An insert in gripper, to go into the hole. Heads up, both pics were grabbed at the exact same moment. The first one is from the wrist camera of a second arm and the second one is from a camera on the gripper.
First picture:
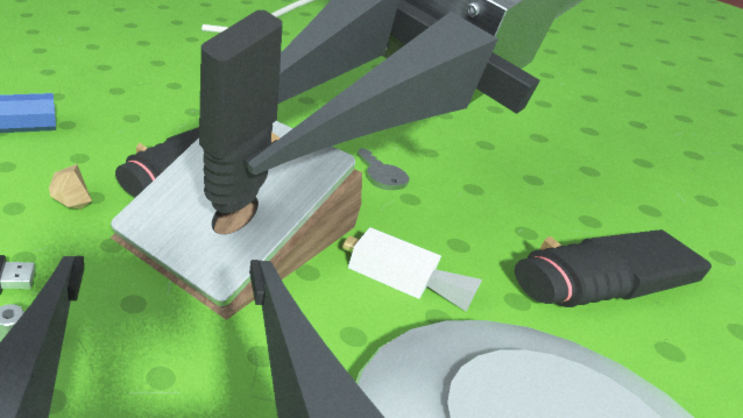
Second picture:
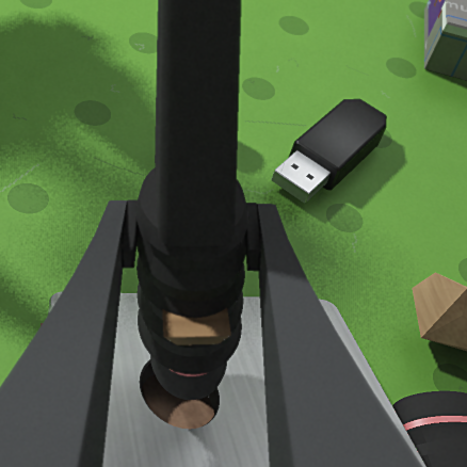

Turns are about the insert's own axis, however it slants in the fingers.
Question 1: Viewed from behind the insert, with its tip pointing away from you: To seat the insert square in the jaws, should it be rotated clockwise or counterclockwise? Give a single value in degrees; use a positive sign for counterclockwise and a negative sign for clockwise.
-4

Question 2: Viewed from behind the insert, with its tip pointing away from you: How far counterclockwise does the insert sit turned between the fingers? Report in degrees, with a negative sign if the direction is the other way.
4
